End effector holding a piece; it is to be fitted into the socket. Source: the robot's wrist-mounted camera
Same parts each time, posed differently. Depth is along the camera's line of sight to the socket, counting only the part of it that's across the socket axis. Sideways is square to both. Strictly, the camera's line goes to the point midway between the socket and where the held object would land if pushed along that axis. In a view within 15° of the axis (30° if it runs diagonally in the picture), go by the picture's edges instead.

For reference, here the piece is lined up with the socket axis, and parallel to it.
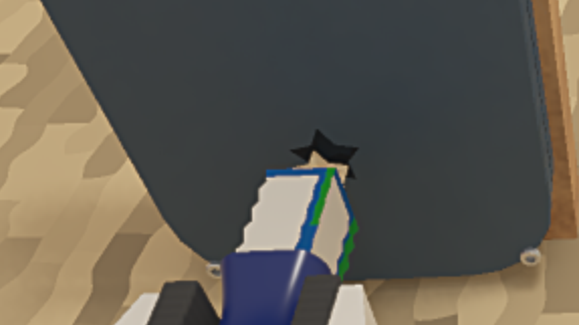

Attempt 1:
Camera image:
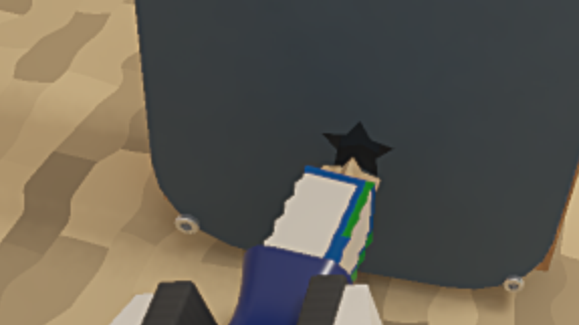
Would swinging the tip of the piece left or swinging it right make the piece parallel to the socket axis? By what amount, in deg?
Left, 6 deg
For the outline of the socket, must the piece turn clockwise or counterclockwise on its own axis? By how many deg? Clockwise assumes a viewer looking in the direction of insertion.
Clockwise, 2 deg
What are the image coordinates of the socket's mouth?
[357, 149]

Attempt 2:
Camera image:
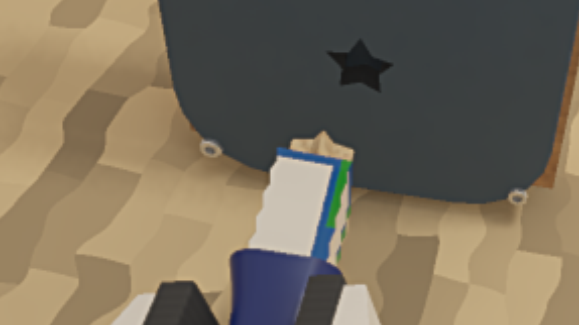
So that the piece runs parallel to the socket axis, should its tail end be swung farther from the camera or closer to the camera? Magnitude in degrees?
Closer, 7 deg
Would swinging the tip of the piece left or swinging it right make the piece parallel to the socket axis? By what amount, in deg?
Right, 2 deg
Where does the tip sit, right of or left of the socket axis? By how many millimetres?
Left, 1.8 mm
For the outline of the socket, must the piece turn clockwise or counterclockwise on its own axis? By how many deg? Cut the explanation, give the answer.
Counterclockwise, 2 deg
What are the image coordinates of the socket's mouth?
[360, 67]

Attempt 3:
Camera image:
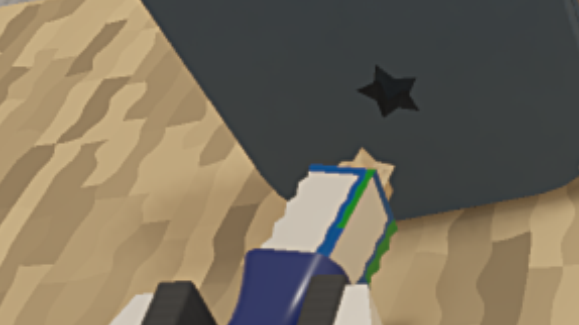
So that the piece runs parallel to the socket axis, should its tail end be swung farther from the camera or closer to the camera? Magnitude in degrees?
Closer, 6 deg
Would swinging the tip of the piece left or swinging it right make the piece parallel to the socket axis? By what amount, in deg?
Left, 9 deg
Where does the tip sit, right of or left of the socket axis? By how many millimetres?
Right, 0.1 mm
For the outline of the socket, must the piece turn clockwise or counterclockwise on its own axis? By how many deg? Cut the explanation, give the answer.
Counterclockwise, 10 deg
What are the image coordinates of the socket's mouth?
[390, 92]

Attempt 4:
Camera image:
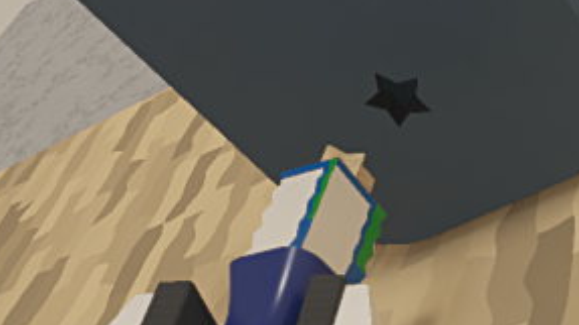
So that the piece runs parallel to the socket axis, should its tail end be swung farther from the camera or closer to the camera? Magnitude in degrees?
Closer, 5 deg
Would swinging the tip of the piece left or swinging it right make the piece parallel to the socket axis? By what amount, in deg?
Left, 4 deg
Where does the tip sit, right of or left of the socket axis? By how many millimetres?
Left, 5.3 mm
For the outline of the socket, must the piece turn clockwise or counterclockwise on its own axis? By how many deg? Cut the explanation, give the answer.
Counterclockwise, 6 deg
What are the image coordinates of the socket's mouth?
[397, 99]

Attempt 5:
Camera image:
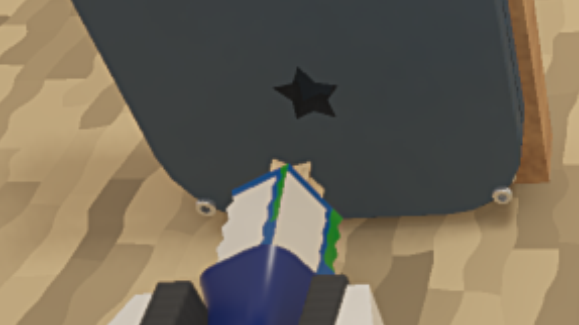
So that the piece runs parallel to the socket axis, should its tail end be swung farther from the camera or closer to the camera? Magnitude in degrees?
Farther, 4 deg
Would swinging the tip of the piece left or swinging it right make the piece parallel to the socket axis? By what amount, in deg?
Right, 5 deg
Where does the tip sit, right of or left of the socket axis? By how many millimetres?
Right, 2.3 mm
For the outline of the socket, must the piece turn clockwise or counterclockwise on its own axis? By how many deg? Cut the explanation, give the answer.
Clockwise, 23 deg
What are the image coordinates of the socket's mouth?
[308, 95]

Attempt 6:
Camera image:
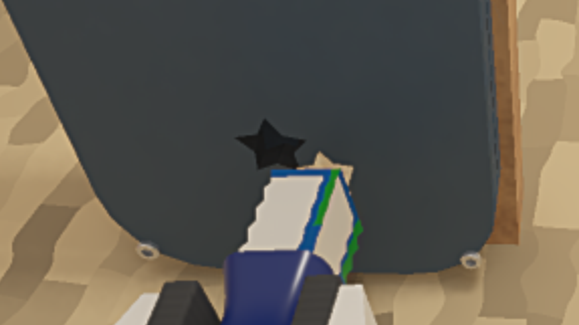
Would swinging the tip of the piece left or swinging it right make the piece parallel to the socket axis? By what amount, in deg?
Left, 1 deg
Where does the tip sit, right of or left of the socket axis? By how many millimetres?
Right, 9.7 mm
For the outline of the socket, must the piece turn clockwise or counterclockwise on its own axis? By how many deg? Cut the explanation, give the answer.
Clockwise, 6 deg
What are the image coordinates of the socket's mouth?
[272, 147]
